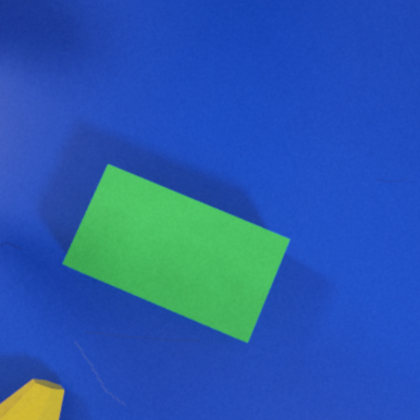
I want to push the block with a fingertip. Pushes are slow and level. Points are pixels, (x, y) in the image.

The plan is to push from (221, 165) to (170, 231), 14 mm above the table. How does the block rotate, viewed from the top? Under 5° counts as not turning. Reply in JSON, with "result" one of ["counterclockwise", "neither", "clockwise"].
{"result": "counterclockwise"}
